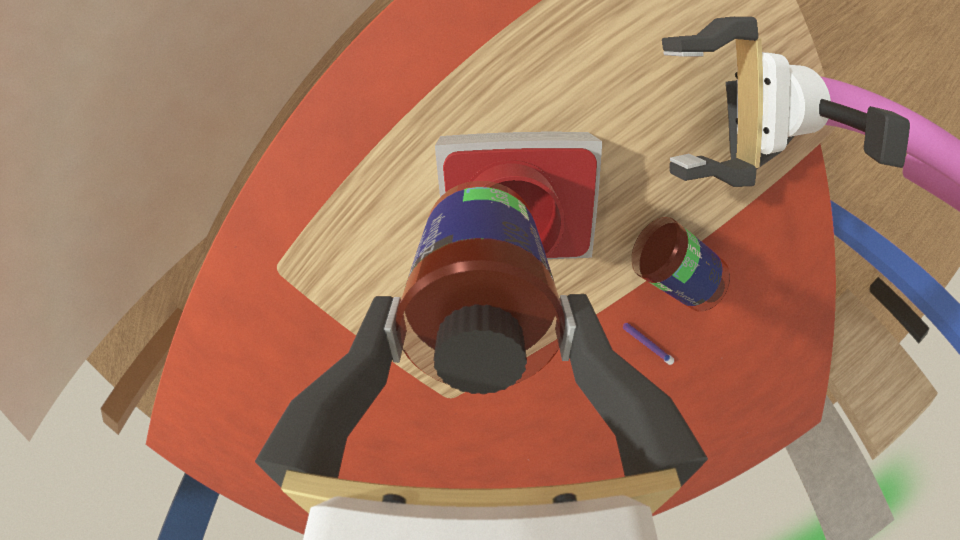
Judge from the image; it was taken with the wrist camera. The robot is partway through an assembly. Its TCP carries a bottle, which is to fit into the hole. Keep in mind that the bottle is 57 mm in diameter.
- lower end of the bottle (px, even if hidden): x=480, y=231
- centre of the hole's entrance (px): x=513, y=225
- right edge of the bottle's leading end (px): x=530, y=226
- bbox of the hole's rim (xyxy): [466, 180, 560, 266]
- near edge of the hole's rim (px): x=510, y=180
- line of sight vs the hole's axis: 26 degrees
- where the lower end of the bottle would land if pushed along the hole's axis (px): x=480, y=210
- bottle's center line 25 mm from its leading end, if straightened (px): x=480, y=254
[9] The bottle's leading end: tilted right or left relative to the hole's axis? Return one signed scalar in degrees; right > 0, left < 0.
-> 0
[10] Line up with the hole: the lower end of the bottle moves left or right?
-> right
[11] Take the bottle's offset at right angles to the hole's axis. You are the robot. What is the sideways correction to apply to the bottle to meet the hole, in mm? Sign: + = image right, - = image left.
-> +19.1 mm
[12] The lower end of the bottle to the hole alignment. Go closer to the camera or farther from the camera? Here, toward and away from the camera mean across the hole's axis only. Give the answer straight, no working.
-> farther
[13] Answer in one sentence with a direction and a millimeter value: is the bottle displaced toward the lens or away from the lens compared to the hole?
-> It is displaced 12.2 mm toward the lens.
